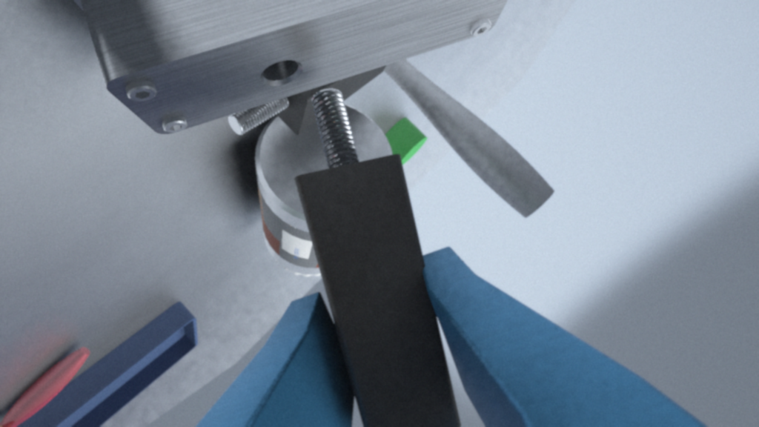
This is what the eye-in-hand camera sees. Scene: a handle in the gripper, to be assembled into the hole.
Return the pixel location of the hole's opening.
(281, 73)
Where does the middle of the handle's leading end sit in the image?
(326, 96)
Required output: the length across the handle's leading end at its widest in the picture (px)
30
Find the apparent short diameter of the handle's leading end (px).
15
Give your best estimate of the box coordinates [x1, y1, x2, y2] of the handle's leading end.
[311, 88, 341, 104]
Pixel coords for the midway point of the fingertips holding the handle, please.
(386, 318)
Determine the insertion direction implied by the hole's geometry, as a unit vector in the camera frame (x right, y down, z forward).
[-0.36, -0.92, 0.16]
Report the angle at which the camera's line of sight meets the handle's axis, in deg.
61.3
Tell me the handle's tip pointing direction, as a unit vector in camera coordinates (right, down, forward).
[-0.25, -0.94, 0.22]
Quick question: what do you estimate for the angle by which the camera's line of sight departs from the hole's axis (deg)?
60.4
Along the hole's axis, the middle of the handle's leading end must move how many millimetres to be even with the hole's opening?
6.9 mm
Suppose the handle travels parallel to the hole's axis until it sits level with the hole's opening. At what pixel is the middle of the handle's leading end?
(317, 72)
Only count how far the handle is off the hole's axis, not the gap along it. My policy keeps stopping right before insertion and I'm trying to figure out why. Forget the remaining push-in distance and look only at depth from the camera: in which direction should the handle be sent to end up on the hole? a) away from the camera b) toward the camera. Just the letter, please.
b
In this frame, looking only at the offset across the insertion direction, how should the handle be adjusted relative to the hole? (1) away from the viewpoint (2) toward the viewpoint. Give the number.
2
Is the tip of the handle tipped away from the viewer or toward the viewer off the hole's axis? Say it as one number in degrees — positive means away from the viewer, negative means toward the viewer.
3.3
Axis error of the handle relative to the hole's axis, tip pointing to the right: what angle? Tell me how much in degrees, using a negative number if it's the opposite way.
6.4
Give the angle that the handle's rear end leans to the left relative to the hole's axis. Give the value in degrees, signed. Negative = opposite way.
6.4
